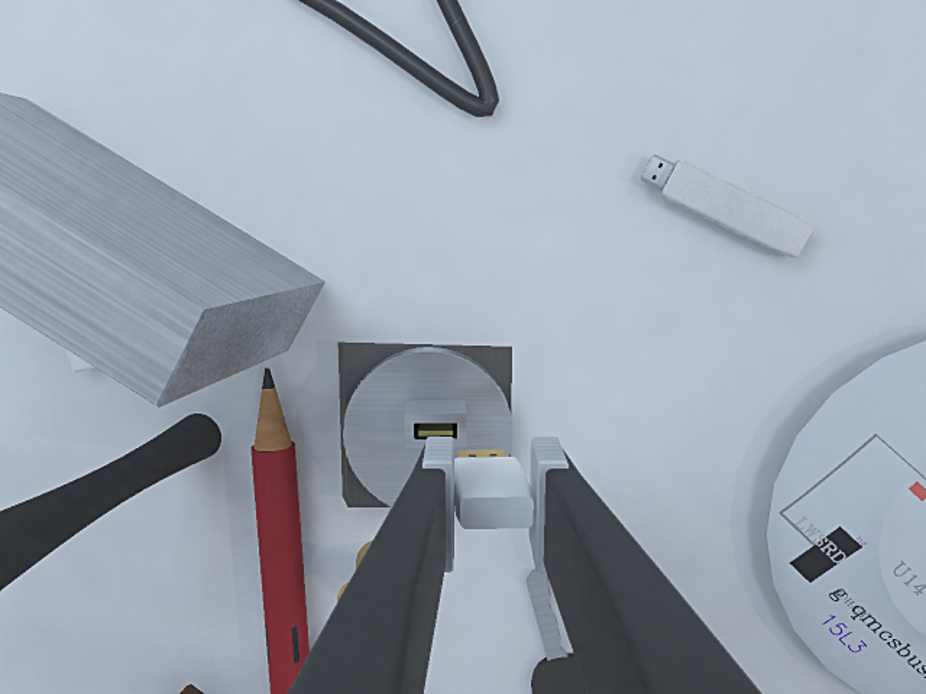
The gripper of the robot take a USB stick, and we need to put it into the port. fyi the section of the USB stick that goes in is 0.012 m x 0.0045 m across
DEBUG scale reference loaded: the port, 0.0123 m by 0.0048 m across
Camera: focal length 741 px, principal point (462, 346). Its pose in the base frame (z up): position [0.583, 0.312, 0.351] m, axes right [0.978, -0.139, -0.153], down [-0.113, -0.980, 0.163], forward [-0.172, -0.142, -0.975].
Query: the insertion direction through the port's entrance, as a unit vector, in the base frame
[-0.17, 0.02, -0.98]
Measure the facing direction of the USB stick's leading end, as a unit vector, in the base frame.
[-0.21, -0.01, -0.98]
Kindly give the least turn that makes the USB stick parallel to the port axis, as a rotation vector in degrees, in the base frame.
[2, -2, 0]
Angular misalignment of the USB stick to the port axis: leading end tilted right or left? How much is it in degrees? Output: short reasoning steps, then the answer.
Leading end at (481, 458)
30 mm back along its center line: (491, 494)
If it were straight, that would be at (487, 500)
The difference has a component of 4.4 px right
At about 4.51 px/mm, that's 4.4 / 4.51 = 1.0 mm
Its back end leans asin(1.0 / 30) = 2° that way, so its leading end points left
Answer: left, 2°
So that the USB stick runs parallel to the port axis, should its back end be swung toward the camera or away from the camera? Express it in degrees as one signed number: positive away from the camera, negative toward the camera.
2
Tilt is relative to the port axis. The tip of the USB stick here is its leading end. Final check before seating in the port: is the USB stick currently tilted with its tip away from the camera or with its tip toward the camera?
It is tilted with its tip 2° away from the camera.
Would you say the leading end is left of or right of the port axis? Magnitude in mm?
right, 11.9 mm
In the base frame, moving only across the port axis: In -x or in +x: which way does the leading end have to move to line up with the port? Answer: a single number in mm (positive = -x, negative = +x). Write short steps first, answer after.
Move right ≈ -11.9 mm, along [0.98, -0.09, -0.18]
Move away from the camera ≈ -3.0 mm, along [-0.09, -1.00, -0.01]
x: -11.9 × 0.98 + -3.0 × -0.09 = -11.4 mm
Answer: 11.4
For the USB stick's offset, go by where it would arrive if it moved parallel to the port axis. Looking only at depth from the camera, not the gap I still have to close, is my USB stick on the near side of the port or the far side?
It's on the far side.
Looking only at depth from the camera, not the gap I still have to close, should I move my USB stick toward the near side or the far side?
Toward the near side.
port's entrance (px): (435, 431)
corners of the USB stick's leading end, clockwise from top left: (458, 450), (503, 449), (503, 466), (458, 466)
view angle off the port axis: 16°
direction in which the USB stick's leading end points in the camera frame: [-0.05, -0.12, 0.99]
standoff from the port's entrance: 17.5 mm
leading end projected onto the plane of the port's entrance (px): (478, 438)
